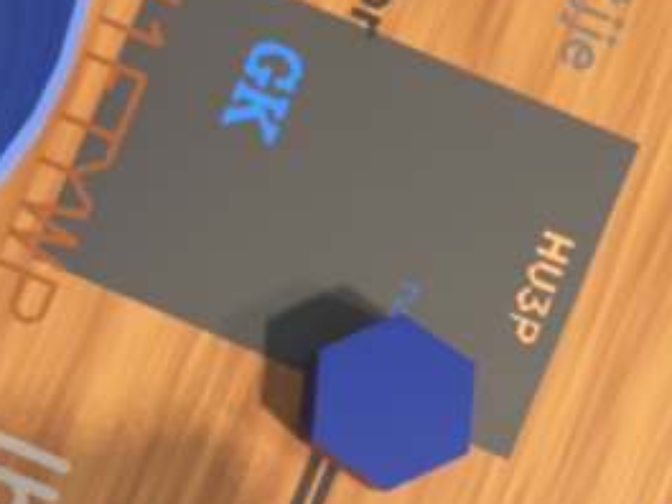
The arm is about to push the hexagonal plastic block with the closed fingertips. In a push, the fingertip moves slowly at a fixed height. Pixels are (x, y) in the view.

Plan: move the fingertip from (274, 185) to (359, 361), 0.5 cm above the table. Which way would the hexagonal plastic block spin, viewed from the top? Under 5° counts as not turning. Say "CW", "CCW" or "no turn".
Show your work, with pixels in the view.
In the view, it goes mostly down.
The center of mass is at (384, 403). Projected to the push's height, it's at (379, 403).
The push's line passes through the center of mass.
Pushing down, through the center of mass, slides it with almost no turn.
Answer: no turn
